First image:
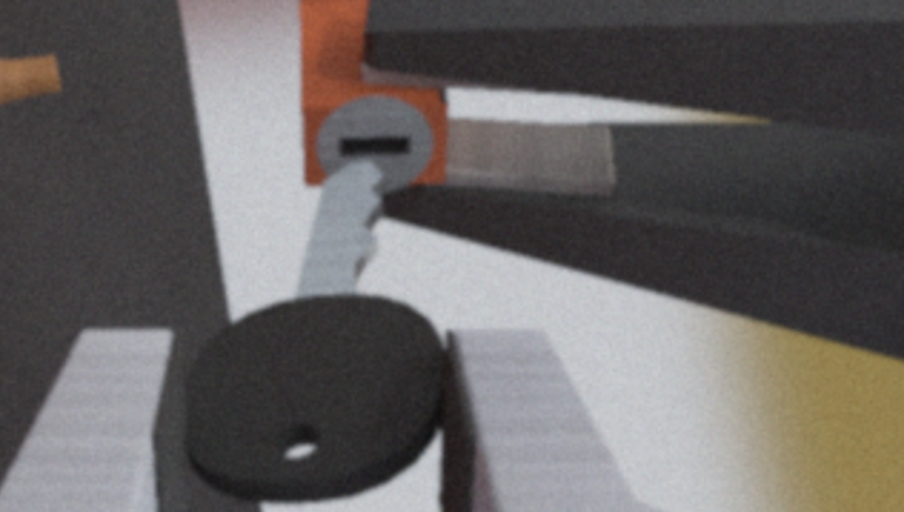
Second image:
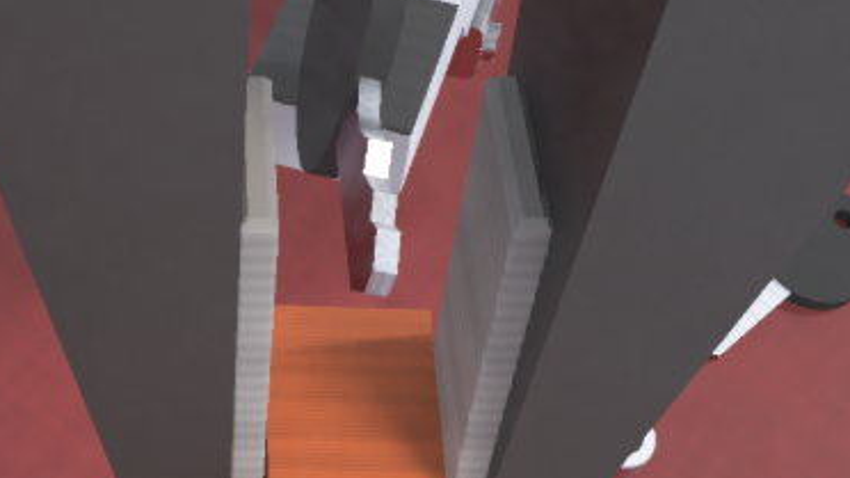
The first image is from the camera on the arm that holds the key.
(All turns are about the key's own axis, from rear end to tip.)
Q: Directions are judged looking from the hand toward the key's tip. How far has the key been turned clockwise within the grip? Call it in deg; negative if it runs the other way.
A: -12
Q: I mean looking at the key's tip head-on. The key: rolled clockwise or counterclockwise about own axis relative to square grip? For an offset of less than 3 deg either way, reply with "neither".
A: Clockwise
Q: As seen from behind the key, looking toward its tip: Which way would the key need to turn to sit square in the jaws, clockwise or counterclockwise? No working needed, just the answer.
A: Clockwise
